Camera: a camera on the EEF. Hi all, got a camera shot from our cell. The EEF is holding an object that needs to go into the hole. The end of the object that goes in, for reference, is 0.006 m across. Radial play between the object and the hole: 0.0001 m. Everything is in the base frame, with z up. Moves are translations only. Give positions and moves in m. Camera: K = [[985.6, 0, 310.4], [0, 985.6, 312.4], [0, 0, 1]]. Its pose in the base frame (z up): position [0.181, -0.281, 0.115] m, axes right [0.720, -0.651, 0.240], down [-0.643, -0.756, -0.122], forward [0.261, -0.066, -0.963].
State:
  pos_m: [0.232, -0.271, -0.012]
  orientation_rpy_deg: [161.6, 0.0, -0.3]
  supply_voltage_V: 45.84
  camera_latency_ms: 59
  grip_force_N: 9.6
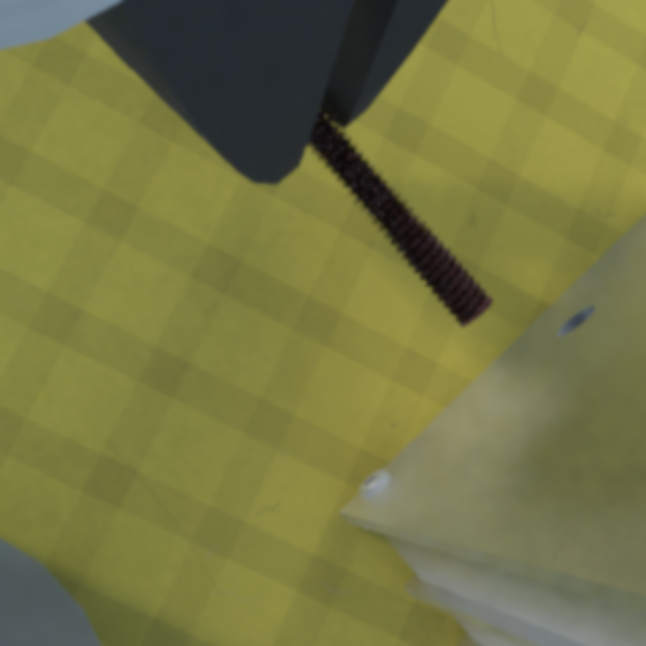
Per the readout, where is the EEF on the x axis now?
0.232

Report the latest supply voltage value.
45.84 V
